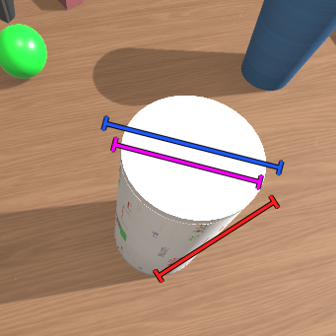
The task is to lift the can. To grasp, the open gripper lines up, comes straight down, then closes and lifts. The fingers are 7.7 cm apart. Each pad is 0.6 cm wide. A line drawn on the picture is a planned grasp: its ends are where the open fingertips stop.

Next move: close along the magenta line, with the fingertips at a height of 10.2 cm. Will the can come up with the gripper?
Yes
